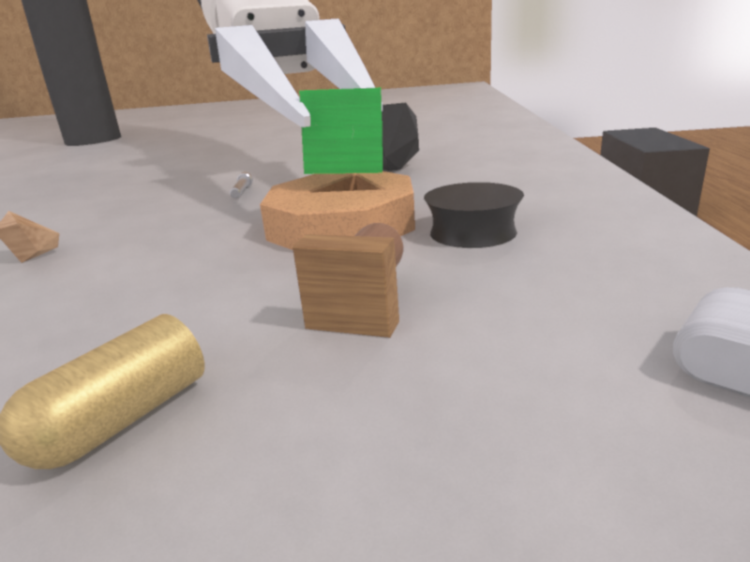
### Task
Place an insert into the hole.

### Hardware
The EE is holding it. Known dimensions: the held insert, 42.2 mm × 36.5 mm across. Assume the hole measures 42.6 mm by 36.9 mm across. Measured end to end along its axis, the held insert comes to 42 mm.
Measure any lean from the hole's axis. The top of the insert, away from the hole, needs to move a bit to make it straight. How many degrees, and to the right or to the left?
3.8° to the left

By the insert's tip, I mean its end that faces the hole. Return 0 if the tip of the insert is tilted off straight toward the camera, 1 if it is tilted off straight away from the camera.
0

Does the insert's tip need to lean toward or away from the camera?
It needs to lean away from the camera.
